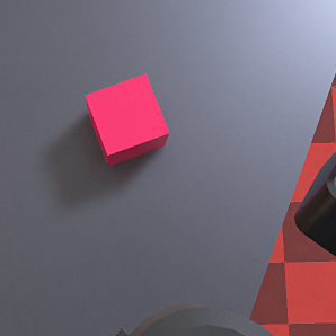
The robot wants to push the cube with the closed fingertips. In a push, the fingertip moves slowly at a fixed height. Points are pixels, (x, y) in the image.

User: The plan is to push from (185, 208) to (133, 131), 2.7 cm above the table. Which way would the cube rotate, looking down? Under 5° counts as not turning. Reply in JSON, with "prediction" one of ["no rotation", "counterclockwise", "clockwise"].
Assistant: {"prediction": "no rotation"}
